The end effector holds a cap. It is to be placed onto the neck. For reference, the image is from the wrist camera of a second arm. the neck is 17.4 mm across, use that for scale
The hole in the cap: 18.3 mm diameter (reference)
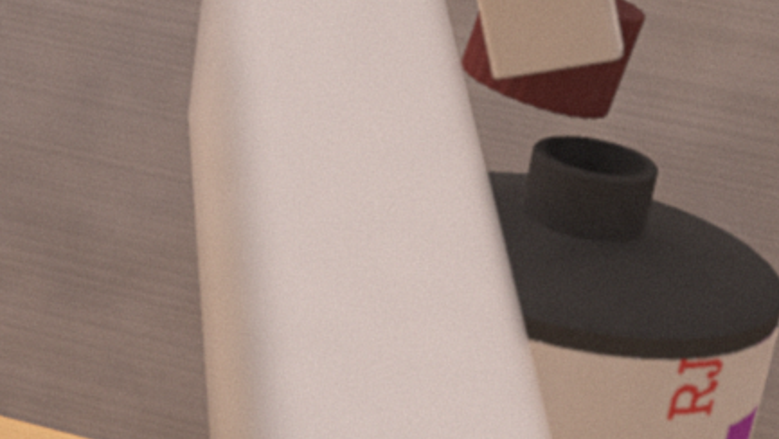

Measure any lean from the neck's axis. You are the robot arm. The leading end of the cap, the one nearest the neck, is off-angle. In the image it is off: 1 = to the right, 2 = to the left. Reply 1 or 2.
2
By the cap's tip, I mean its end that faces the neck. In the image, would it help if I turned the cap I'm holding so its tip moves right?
Yes
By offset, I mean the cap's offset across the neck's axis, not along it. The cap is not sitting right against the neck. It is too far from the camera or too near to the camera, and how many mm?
Too far from the camera, by 9.9 mm.
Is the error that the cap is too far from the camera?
Yes
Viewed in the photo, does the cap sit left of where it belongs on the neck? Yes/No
Yes
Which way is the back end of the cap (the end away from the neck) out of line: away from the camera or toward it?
Away from the camera
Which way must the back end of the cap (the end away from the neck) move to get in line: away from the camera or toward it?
Toward it
